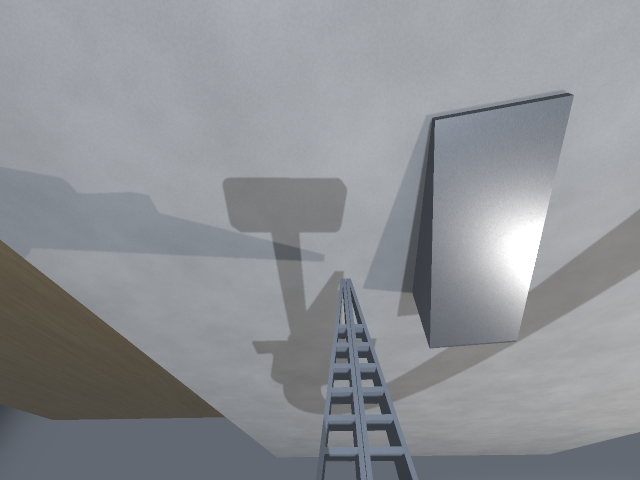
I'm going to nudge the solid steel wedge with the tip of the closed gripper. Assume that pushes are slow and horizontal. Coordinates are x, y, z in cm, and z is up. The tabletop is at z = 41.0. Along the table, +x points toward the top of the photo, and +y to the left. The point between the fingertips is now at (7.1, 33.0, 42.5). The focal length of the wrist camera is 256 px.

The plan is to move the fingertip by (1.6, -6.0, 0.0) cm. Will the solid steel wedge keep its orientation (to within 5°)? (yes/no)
no

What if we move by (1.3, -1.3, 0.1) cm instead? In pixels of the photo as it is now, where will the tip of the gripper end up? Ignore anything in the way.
(371, 269)

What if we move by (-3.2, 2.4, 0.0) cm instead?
(305, 311)

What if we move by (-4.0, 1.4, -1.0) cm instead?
(320, 305)
